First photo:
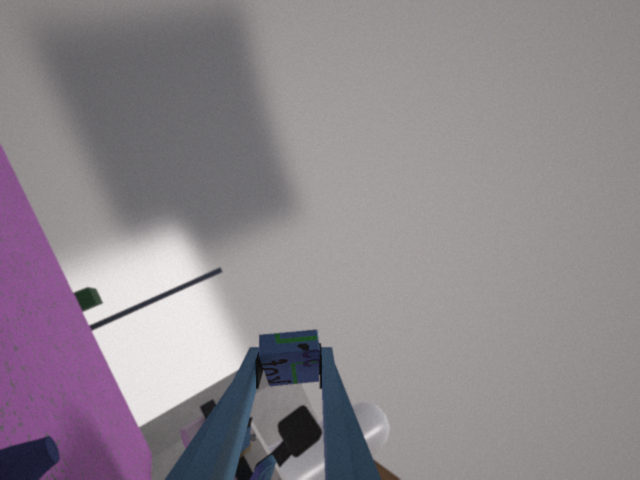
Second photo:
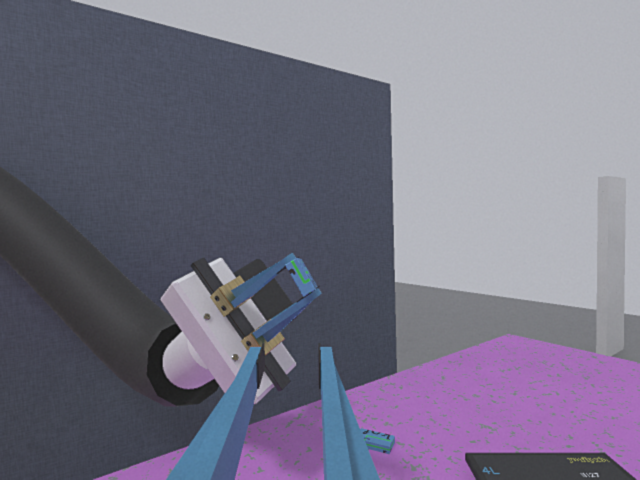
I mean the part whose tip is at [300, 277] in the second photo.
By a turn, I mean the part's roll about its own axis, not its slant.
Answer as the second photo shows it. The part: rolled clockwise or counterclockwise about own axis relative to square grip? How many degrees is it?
6° clockwise
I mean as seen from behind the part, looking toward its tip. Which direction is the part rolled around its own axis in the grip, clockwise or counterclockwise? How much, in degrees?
6° counterclockwise
